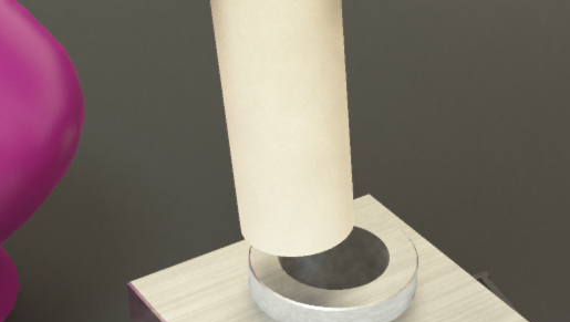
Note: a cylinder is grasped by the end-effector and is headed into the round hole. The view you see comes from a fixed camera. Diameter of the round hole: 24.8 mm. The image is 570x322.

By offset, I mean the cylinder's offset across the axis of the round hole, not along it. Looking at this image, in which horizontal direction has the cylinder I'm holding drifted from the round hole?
To the left.
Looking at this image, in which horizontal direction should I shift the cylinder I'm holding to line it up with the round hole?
To the right.
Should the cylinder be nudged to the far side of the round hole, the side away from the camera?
Yes
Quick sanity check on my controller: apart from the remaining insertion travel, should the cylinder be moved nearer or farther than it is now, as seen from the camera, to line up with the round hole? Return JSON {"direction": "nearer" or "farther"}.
{"direction": "farther"}
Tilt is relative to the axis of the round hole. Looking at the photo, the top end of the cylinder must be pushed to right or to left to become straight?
right
